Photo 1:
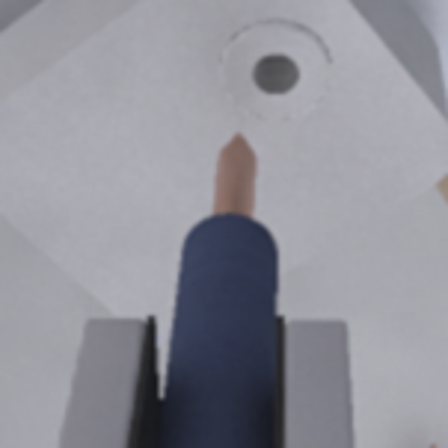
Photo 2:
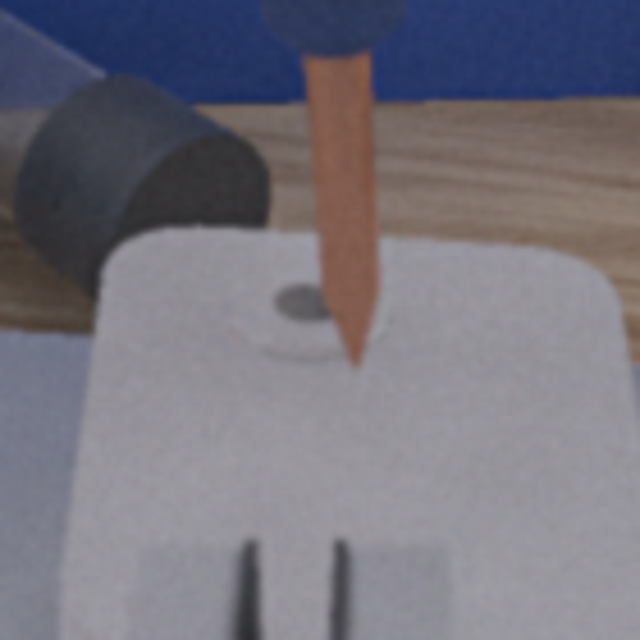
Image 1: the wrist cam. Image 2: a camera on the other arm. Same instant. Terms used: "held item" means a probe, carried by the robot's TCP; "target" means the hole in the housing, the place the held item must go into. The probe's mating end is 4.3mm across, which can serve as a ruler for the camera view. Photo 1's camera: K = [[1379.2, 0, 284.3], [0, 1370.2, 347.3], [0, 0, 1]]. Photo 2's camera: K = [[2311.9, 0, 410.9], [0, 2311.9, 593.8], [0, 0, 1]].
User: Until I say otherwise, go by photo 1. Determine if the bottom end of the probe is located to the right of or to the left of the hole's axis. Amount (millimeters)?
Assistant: left, 4.1 mm

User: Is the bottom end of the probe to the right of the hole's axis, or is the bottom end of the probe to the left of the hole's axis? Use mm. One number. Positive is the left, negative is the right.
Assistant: 4.1

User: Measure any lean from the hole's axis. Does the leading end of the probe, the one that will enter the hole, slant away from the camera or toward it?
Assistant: away

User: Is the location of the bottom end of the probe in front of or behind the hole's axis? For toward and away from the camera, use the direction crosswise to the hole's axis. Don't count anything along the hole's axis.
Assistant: behind

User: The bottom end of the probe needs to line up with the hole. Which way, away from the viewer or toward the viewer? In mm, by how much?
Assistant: toward, 7.7 mm

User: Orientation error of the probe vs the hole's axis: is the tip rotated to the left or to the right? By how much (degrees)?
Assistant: right, 1.0 degrees
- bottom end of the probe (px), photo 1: (238, 134)
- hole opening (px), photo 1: (275, 74)
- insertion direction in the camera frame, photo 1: [-0.01, -0.68, 0.73]
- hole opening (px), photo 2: (307, 303)
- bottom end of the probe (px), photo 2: (356, 366)
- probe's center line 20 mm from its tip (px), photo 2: (339, 108)
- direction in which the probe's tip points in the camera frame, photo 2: [0.04, 0.80, 0.60]
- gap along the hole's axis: 0.2 mm
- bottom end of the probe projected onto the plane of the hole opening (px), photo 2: (355, 368)
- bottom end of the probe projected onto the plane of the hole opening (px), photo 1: (239, 133)
